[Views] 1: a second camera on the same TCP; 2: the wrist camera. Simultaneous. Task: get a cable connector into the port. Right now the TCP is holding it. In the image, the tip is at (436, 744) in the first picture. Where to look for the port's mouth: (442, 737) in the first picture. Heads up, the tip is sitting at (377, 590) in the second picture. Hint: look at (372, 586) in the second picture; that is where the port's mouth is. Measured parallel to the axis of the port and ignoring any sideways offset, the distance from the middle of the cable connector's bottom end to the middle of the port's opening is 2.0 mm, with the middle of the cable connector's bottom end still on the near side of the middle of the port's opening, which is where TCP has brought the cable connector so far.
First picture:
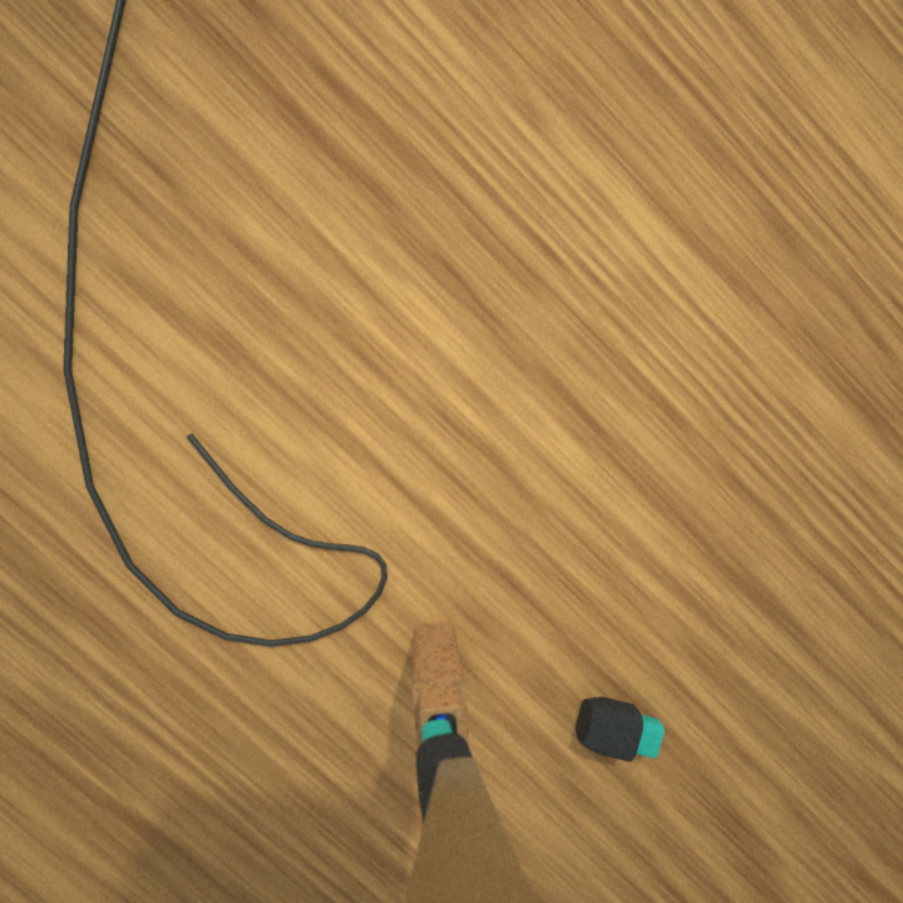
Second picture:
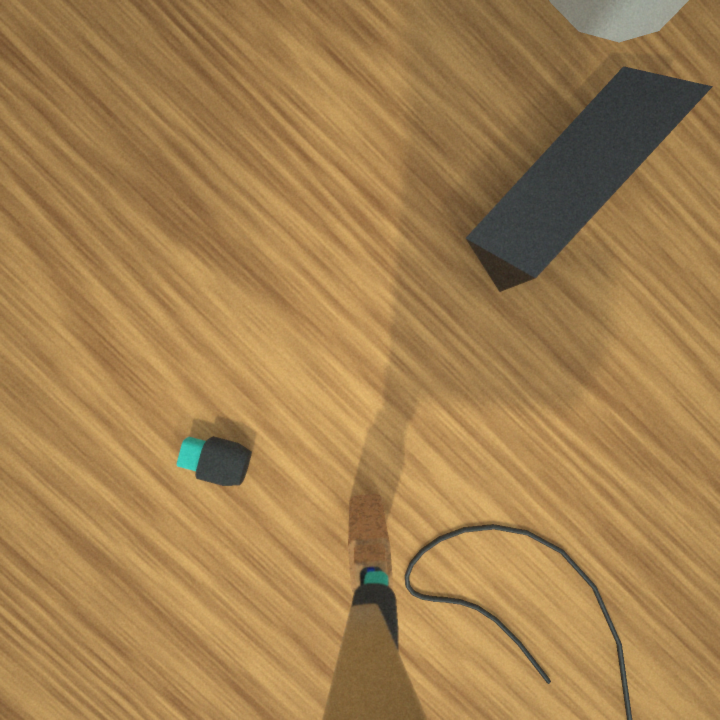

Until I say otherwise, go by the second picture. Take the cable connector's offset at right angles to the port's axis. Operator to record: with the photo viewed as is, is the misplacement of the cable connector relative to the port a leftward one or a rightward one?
Rightward
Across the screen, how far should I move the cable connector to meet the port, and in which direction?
2 mm to the left
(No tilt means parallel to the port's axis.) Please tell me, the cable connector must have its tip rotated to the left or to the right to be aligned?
To the left.
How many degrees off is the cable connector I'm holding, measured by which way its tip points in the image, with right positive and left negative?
7.2°
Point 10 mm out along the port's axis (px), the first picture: (445, 767)
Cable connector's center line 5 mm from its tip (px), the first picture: (440, 758)
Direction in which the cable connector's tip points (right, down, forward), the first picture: [-0.19, -0.02, 0.98]
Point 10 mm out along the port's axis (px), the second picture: (374, 609)
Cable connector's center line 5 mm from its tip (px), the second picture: (376, 602)
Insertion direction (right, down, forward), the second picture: [-0.02, -0.03, 1.00]
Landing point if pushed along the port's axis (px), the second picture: (377, 585)
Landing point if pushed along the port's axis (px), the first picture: (436, 738)
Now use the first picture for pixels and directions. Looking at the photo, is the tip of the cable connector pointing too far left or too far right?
It's pointing too far left.
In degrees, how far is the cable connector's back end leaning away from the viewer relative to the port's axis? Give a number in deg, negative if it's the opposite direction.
-0.2
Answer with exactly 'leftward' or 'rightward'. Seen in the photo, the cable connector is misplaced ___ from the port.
leftward
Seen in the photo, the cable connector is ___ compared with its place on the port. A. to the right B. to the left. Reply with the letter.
B
